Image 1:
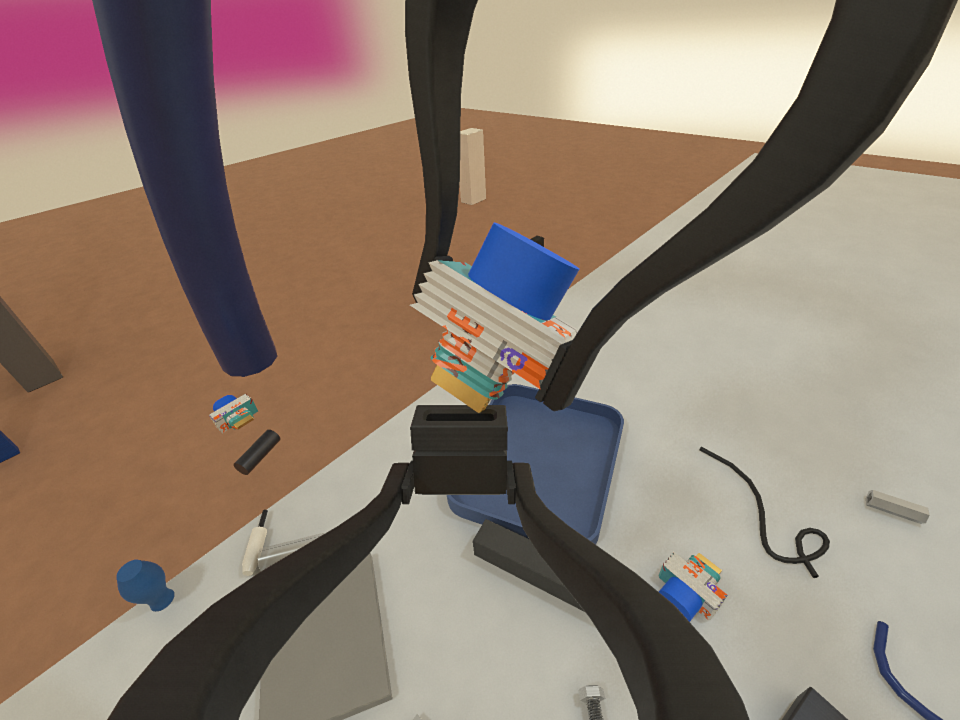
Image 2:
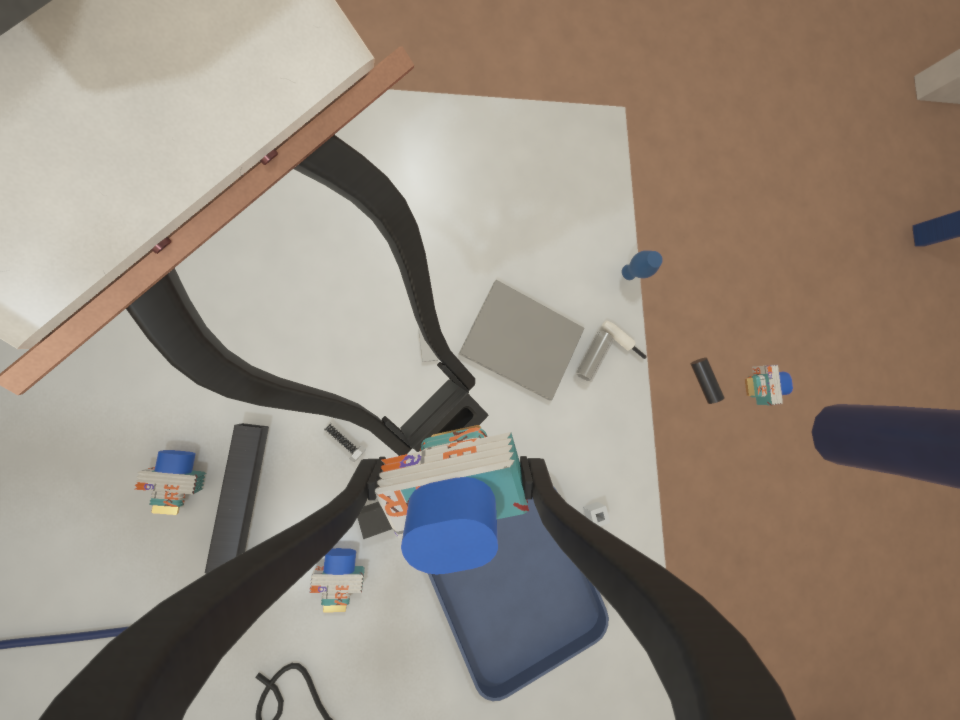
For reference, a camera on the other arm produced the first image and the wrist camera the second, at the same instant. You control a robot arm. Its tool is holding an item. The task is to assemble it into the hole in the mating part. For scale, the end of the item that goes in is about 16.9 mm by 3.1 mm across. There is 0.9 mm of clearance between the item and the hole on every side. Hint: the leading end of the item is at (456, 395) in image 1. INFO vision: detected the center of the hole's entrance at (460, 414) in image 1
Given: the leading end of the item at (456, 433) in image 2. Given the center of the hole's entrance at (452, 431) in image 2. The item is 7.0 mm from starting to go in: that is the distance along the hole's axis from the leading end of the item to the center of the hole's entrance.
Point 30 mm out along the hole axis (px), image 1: (457, 310)
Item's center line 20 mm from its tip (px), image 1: (490, 331)
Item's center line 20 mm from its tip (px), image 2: (453, 476)
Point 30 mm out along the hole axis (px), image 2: (483, 465)
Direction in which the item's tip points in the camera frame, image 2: [-0.02, -0.47, 0.88]
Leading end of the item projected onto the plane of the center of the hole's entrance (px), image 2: (450, 426)
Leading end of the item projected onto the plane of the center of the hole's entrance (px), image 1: (457, 418)

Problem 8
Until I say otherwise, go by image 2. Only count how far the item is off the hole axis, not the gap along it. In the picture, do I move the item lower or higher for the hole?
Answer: Move it lower in the picture.

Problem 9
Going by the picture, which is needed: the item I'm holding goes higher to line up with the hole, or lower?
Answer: lower

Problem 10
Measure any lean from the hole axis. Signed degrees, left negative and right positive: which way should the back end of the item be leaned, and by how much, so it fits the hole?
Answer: +19°

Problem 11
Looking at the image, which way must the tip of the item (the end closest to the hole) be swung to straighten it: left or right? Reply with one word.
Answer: left

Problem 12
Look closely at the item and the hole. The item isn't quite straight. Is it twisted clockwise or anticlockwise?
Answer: clockwise

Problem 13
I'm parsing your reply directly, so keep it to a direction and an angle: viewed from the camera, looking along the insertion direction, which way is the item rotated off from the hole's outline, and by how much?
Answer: clockwise 24°

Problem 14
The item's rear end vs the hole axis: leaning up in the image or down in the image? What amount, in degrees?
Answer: 18° down

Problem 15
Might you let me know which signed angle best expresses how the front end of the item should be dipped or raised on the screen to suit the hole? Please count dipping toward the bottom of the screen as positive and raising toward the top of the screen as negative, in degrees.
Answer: +18°

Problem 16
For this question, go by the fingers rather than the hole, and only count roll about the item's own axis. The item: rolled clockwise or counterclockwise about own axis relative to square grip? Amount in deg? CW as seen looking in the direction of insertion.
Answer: 15° counterclockwise

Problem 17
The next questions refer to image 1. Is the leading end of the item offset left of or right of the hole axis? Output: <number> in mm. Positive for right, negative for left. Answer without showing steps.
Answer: -0.8
